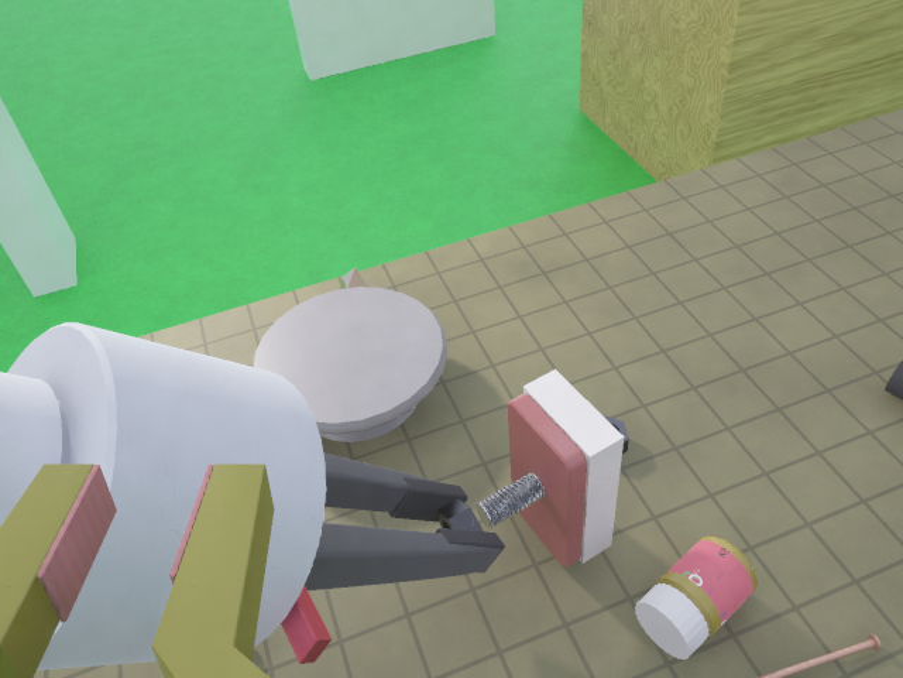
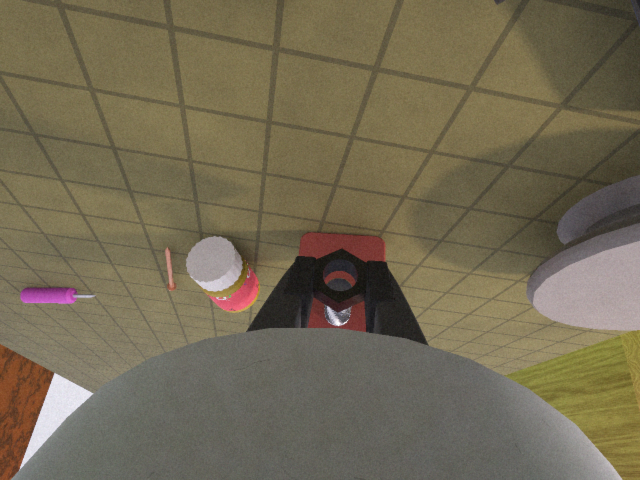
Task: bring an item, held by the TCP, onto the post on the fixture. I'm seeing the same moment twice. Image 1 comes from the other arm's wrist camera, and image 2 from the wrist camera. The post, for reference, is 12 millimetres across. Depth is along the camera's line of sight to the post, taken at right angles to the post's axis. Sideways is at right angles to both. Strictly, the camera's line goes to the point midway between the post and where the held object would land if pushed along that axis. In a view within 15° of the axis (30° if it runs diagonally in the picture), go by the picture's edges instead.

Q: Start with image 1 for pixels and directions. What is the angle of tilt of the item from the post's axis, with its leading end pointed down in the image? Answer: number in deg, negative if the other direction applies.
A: 0
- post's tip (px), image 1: (483, 516)
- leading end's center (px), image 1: (471, 522)
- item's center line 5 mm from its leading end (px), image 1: (461, 528)
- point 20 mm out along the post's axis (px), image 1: (441, 540)
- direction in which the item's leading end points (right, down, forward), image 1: [0.85, -0.42, 0.32]
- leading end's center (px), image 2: (339, 285)
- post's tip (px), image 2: (338, 290)
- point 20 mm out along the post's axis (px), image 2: (340, 269)
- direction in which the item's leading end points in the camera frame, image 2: [0.02, 0.47, 0.88]
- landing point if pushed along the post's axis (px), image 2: (339, 291)
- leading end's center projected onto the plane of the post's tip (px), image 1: (483, 515)
